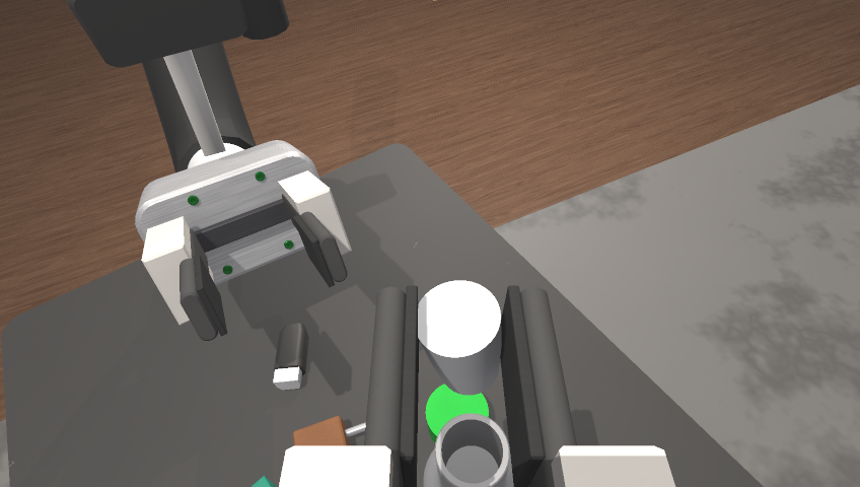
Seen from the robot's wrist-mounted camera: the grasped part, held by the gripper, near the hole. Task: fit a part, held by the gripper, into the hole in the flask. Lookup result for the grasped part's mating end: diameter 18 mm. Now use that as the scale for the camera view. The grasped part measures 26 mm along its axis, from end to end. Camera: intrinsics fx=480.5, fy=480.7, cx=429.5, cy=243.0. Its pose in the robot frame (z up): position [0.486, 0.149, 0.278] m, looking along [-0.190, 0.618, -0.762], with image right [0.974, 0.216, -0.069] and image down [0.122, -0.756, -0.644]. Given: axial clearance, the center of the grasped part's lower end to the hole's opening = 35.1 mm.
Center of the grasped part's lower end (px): (469, 365)
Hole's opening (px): (472, 450)
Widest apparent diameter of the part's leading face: 60 px
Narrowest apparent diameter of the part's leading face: 56 px
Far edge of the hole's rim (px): (471, 419)
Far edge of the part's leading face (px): (468, 338)
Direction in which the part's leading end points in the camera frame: [0.17, 0.61, 0.77]
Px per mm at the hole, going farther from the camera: 3.5
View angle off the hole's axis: 17°
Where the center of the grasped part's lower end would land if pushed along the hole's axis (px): (469, 415)
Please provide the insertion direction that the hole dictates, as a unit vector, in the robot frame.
[0.00, 0.00, -1.00]
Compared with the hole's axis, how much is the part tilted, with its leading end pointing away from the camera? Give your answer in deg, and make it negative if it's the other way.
2
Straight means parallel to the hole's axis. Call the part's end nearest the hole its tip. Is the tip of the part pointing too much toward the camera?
No
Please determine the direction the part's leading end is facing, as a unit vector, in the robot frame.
[0.09, 0.05, -0.99]
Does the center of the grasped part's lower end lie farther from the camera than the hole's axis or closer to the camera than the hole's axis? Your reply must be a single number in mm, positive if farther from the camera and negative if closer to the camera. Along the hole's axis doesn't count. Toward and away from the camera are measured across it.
10
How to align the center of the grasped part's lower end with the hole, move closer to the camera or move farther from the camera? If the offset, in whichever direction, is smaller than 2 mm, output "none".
Closer
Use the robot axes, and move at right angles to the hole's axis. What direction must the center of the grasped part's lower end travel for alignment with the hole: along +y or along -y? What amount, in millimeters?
-y, 10 mm
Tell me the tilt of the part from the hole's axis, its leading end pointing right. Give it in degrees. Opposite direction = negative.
6
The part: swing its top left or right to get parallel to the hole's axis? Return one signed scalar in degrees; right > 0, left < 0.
6
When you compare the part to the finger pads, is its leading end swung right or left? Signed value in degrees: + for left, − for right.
-10
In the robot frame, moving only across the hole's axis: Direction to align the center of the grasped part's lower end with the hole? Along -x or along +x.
+x
